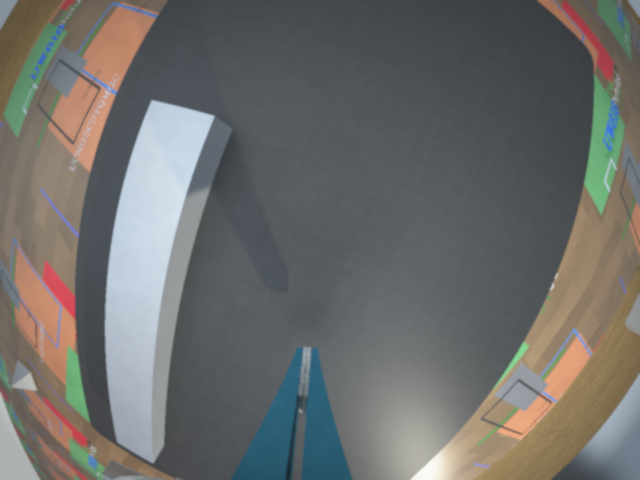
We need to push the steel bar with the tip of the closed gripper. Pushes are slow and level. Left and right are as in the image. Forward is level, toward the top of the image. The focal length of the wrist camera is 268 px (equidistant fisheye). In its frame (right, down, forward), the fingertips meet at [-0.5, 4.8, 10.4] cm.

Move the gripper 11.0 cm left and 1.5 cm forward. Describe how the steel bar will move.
It slides, and turns counterclockwise by about 25° (seen from above).
